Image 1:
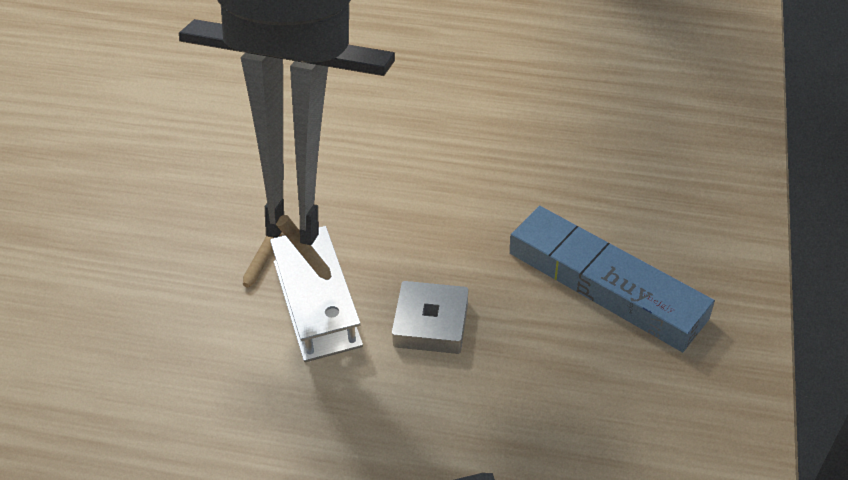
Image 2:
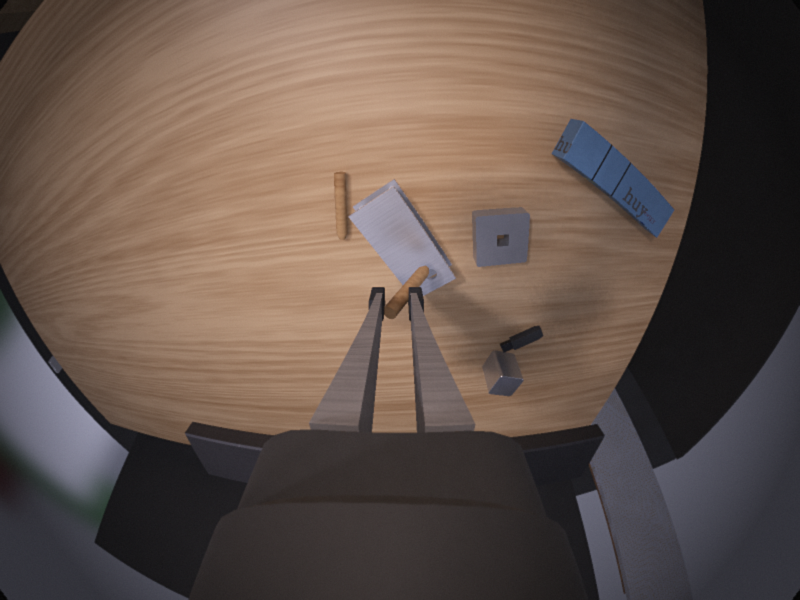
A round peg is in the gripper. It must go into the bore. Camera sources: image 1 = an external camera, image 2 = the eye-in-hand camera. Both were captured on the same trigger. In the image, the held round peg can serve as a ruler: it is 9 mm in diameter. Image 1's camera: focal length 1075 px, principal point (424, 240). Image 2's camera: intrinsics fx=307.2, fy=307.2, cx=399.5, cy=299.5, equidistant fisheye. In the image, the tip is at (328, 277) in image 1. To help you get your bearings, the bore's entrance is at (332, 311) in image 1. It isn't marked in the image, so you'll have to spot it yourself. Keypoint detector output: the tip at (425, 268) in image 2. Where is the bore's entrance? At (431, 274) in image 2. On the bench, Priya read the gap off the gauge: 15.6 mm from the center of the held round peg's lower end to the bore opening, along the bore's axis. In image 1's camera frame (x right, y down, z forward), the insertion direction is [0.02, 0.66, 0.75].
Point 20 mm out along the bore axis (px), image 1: (329, 291)
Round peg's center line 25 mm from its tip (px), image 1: (307, 252)
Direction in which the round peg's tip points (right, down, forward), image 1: [0.46, 0.66, 0.60]
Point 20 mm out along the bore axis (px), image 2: (433, 288)
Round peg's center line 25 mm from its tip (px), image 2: (410, 286)
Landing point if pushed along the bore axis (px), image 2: (424, 258)
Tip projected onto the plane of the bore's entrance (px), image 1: (330, 293)

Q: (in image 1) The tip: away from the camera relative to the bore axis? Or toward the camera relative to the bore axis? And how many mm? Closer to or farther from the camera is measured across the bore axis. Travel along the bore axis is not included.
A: 15.2 mm away

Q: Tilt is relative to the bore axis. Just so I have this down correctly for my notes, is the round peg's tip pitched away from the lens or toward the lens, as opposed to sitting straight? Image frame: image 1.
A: Toward

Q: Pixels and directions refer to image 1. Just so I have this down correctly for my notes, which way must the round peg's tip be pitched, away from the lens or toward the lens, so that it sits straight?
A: Away

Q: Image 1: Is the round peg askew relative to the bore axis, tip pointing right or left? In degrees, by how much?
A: 25° right

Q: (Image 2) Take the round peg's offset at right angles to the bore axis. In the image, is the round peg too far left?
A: Yes

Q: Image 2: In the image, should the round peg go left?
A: No
